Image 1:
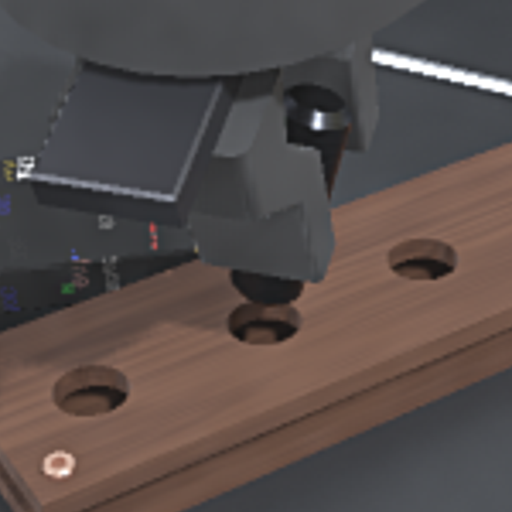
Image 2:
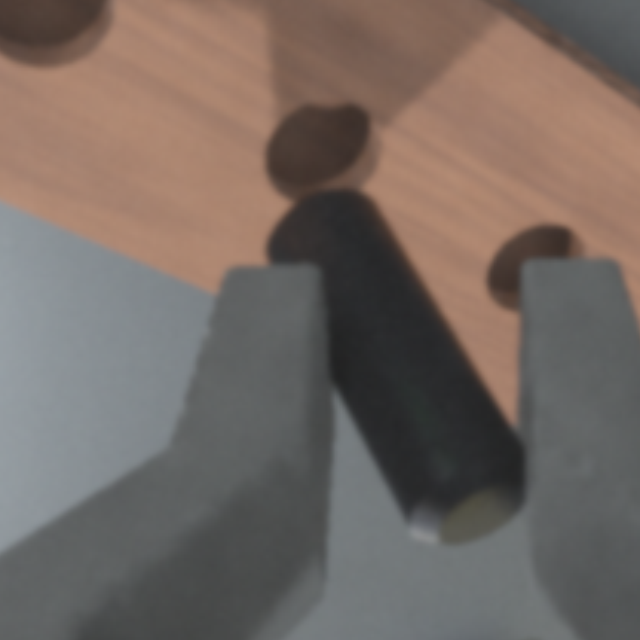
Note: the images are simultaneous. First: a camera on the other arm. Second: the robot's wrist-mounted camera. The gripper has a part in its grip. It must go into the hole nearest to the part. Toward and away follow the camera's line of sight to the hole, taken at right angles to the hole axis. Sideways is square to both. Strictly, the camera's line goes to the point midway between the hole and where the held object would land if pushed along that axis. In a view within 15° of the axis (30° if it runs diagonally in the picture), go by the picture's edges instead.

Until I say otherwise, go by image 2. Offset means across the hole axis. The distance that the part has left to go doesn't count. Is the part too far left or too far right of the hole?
left
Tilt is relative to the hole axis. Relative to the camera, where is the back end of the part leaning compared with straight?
Away from the camera
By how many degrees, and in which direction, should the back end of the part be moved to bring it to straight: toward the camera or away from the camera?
15°, toward the camera
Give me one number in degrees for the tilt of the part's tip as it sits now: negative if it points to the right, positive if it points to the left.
+2°
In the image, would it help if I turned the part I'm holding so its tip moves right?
Yes
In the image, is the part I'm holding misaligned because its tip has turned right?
No
